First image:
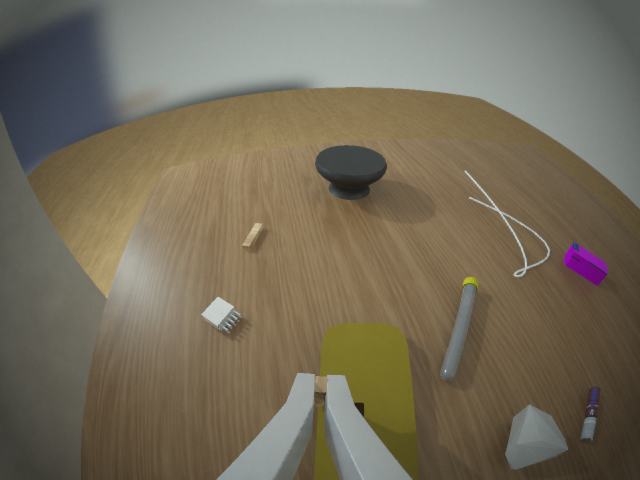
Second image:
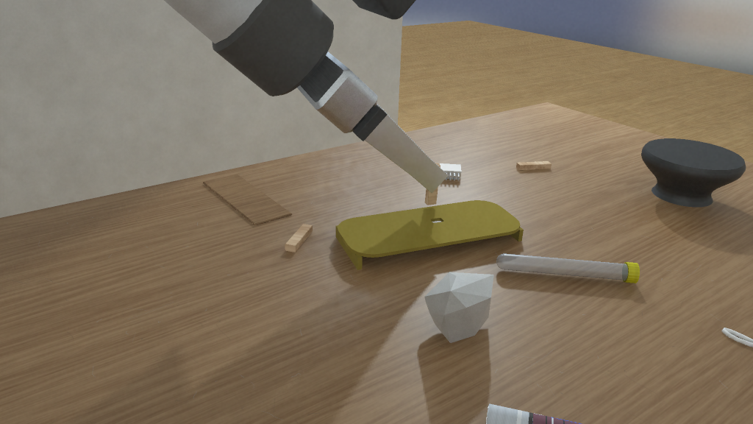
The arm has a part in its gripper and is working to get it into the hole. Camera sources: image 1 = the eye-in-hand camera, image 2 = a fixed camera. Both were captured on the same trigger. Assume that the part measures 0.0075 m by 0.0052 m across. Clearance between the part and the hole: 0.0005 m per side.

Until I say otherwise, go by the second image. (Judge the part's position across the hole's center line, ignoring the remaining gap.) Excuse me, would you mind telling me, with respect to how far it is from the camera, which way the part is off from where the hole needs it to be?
Too far from the camera

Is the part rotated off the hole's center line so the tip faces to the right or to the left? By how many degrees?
1.6 degrees left

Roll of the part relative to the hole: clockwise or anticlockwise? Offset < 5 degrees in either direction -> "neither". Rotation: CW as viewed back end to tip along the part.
neither

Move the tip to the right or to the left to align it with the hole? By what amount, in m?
0.006 m right

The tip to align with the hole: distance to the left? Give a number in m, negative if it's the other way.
-0.006
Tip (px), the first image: (318,399)
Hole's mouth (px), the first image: (358,409)
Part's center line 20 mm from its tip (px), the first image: (320,390)
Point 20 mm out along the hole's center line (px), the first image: (363,402)
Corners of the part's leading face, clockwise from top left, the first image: (314,392), (324,393), (323,406), (313,405)
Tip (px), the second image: (430,203)
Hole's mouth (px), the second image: (437,220)
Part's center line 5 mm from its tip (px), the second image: (431,197)
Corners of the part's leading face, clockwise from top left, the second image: (424,202), (433,200), (436,204), (427,205)
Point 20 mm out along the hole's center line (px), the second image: (439,194)
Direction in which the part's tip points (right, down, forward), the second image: [-0.05, 0.88, 0.47]
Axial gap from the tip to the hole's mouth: 0.003 m
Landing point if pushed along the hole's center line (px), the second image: (430,206)
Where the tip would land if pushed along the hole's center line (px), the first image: (318,400)
